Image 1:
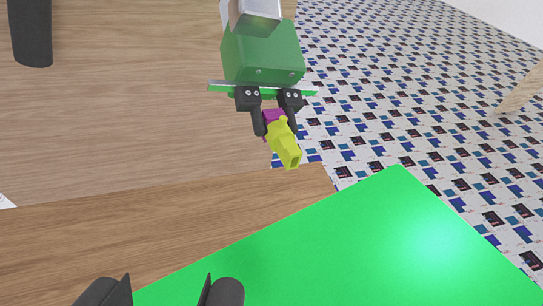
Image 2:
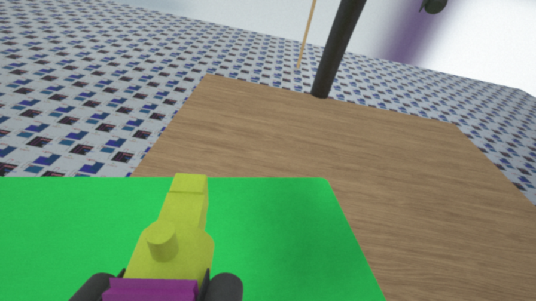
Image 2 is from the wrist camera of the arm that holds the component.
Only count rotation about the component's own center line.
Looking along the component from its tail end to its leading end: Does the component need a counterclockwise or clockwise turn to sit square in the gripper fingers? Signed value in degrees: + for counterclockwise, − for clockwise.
7
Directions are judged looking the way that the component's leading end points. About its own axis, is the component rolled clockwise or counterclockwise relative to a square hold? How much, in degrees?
clockwise, 7 deg
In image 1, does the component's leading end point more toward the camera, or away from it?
toward
